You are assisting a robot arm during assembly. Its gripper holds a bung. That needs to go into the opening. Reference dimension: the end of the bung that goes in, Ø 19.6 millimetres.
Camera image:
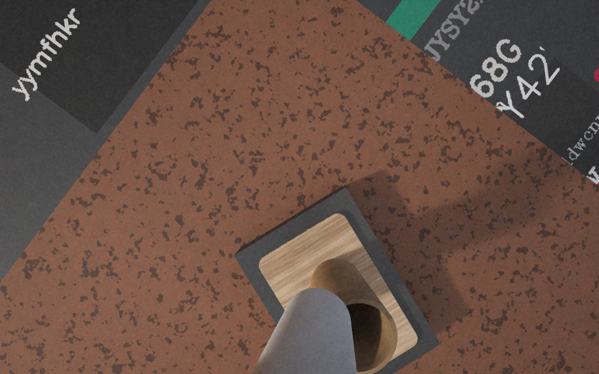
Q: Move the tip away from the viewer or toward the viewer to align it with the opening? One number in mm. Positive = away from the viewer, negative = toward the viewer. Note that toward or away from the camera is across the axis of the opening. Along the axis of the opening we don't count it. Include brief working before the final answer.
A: Tip at (317, 320), opening at (358, 337)
Gap along the axis ≈ 3.5 mm
Pushed straight in, it lands at (316, 314)
Its miss has a component of 34.9 px toward the viewer
Scale that way ≈ 3.38 px/mm
Offset = 34.9 / 3.38 = 10.3 mm
Answer: 10.3
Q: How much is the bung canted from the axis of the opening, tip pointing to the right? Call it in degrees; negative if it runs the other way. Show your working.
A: Tip at (317, 320)
10 mm back along its center line: (313, 343)
If it were straight, that would be at (321, 343)
The difference has a component of 7.8 px to the left
At about 4.2 px/mm, that's 7.8 / 4.2 = 1.9 mm
Its back end leans asin(1.9 / 10) = 11° that way, so its tip points to the right
Answer: 11
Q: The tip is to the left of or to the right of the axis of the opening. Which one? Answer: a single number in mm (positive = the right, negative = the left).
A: -9.9
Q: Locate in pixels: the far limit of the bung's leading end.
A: (326, 352)
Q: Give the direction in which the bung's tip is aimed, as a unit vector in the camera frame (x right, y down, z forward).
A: [0.17, -0.02, 0.98]
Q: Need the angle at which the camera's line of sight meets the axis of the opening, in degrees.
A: 34
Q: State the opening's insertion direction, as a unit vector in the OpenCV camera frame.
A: [-0.02, -0.01, 1.00]
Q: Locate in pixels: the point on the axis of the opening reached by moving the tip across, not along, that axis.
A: (361, 345)
